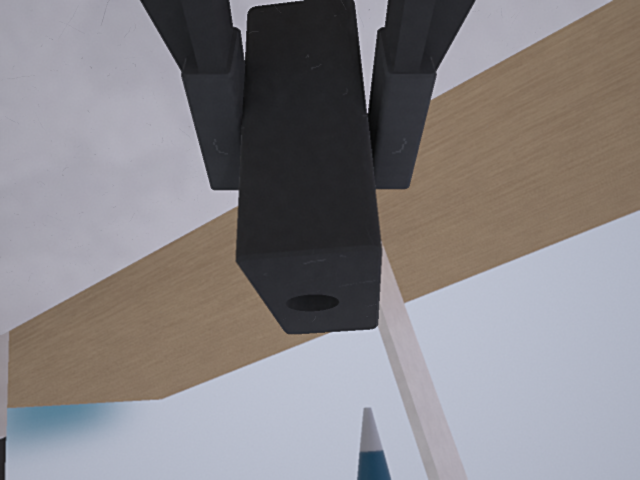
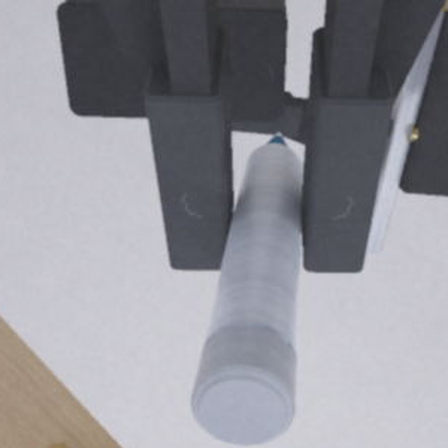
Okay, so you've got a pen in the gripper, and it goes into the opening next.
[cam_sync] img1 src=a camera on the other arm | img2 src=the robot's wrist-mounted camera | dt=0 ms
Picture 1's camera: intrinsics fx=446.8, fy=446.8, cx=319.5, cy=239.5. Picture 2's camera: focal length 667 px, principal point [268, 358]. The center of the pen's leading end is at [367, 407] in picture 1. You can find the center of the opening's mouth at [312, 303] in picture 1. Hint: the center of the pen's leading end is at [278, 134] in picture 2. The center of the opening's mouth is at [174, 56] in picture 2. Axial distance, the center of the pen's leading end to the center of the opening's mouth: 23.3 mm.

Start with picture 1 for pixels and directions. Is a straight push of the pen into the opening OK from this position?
No. Tilt the pen's rear end 3 degrees toward the viewer, pivoting on its leading end. Shift the pen 8.2 mm to the left and 24.2 mm away from the viewer. Then guide it straight in.
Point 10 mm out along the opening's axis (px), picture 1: [314, 351]
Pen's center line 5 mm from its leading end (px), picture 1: [371, 447]
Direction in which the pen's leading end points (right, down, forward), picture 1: [-0.06, -0.92, 0.40]
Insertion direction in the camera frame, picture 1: [-0.04, -0.90, 0.44]
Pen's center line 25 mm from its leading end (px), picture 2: [272, 180]
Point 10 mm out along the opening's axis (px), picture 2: [169, 66]
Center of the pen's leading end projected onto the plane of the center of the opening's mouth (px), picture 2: [277, 104]
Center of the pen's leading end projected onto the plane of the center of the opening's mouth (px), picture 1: [354, 254]
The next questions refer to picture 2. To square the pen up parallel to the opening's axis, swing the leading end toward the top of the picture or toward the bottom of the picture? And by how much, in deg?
Down, 1 degree
